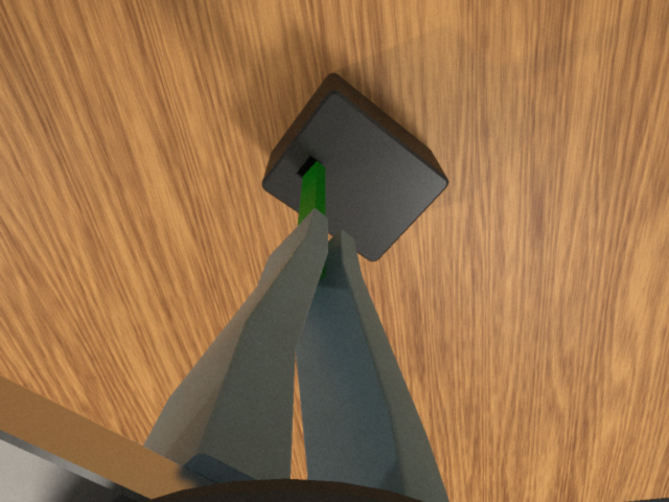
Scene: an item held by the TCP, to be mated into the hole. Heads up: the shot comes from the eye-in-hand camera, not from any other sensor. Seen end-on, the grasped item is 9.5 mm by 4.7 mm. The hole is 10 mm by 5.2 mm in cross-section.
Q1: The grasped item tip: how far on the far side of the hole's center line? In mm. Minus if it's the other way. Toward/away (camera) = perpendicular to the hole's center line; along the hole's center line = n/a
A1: 0.6

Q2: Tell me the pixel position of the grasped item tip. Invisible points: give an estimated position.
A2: (314, 171)

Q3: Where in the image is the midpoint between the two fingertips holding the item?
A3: (311, 248)

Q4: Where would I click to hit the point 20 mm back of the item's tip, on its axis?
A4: (313, 190)

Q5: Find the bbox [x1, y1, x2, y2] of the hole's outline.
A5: [296, 156, 320, 180]

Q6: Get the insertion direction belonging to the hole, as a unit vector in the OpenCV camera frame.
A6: [-0.02, -0.49, 0.87]

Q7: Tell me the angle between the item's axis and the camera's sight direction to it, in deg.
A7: 21

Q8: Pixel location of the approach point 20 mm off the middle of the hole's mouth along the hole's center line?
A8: (306, 186)

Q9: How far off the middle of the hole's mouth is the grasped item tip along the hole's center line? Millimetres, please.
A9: 2.0 mm

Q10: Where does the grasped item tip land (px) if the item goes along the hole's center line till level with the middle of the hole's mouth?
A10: (314, 170)

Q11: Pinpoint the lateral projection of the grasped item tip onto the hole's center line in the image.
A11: (308, 170)
